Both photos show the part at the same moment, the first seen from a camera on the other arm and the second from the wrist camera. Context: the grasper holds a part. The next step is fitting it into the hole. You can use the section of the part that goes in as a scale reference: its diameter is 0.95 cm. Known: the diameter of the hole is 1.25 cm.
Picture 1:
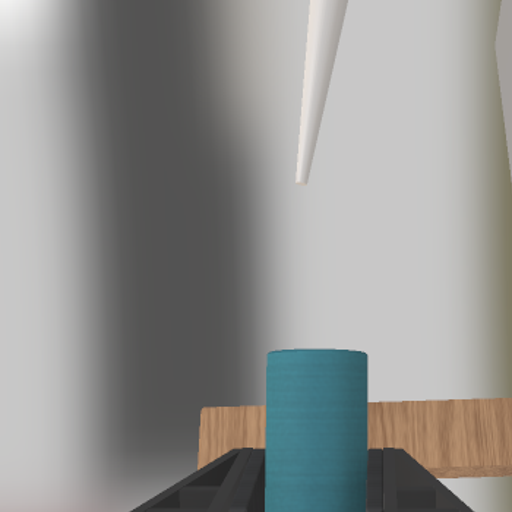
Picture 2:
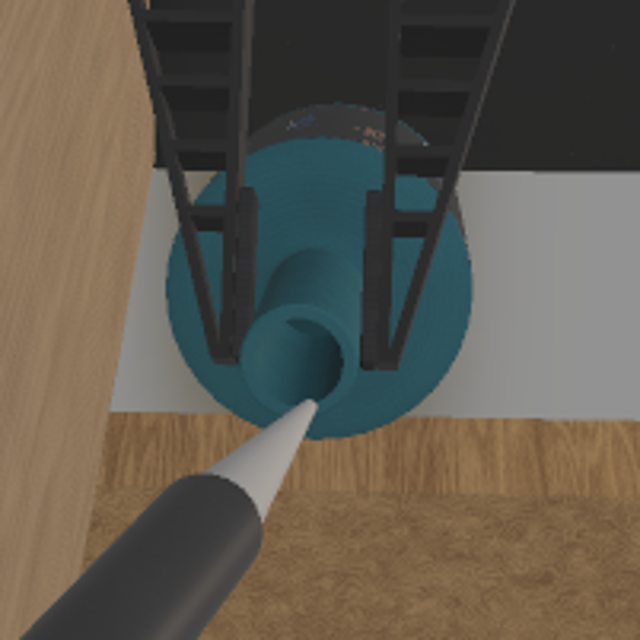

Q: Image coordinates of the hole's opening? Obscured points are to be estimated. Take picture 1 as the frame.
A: (317, 353)

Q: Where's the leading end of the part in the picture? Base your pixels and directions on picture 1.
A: (301, 183)

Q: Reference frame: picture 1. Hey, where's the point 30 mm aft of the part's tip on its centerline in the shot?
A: (327, 12)

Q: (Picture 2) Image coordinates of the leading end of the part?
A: (309, 406)

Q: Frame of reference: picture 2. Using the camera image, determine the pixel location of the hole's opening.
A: (298, 362)

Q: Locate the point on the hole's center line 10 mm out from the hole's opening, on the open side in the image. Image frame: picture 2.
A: (294, 376)

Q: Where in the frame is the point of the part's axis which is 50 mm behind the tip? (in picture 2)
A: (218, 514)

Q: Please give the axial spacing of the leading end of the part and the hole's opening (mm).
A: 28.1 mm

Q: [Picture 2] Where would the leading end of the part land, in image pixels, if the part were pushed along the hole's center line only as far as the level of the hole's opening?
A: (319, 363)

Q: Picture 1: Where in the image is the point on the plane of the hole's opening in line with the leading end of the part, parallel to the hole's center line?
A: (299, 353)

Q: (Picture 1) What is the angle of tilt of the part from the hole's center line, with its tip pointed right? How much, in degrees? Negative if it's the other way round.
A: -8
